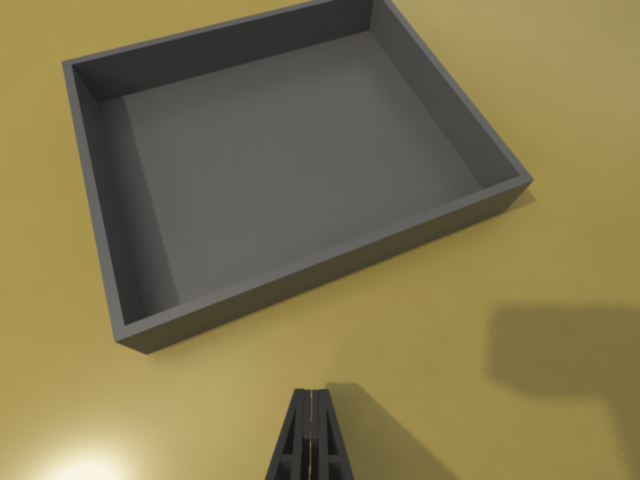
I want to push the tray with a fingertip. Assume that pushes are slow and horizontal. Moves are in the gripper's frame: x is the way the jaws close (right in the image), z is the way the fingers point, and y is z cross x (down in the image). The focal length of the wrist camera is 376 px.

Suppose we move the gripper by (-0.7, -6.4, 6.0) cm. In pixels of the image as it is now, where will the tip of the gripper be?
(299, 190)

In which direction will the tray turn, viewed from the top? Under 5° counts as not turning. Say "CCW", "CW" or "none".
none
